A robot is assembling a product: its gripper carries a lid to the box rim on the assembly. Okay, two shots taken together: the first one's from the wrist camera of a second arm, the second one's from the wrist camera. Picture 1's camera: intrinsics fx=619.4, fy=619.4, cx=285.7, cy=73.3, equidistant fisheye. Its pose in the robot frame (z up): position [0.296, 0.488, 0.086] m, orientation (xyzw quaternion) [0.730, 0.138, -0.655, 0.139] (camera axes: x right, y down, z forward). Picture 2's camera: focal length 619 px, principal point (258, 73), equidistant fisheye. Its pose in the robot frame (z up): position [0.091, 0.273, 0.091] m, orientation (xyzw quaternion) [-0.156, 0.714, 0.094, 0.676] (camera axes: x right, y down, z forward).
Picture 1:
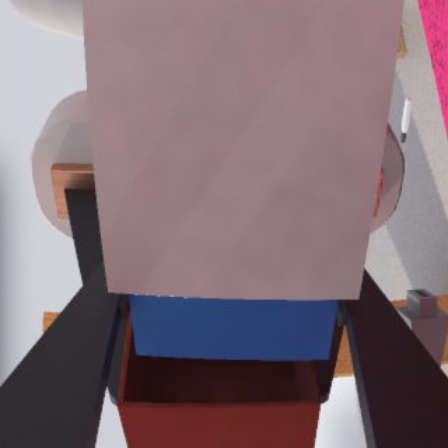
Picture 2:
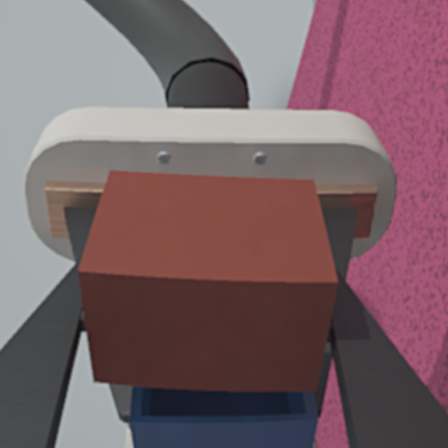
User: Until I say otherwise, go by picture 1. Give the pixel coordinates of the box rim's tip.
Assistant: (233, 310)

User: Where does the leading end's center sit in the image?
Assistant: (217, 350)

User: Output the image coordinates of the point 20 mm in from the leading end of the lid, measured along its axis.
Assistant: (219, 397)

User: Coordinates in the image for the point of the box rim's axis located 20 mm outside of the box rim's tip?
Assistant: (232, 365)

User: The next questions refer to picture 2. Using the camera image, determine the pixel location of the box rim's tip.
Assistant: (221, 372)

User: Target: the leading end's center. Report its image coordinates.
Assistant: (206, 331)

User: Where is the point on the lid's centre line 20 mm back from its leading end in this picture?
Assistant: (208, 264)

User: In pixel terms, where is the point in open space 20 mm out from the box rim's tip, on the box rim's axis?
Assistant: (223, 311)

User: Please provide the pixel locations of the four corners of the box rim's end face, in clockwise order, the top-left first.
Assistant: (137, 327), (299, 326), (318, 418), (129, 421)

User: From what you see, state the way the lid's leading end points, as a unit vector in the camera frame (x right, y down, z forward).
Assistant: [-0.07, 0.93, 0.37]

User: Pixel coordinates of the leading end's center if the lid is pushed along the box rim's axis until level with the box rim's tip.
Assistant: (206, 366)

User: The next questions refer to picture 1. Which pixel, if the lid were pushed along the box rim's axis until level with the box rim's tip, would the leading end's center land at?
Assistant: (217, 315)

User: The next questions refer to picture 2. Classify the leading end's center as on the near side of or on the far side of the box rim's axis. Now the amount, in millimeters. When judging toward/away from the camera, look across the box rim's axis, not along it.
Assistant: 2 mm to the far side

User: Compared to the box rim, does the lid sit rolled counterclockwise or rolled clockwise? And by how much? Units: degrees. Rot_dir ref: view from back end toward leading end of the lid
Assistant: 2° clockwise

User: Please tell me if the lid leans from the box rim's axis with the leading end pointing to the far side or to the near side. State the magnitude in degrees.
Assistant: 1° to the far side

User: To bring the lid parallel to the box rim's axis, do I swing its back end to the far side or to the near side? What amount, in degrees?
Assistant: 1° to the far side

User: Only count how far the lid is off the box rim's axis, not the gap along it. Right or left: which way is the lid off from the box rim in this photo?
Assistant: It's off to the left.

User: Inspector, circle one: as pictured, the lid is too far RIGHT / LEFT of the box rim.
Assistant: Left
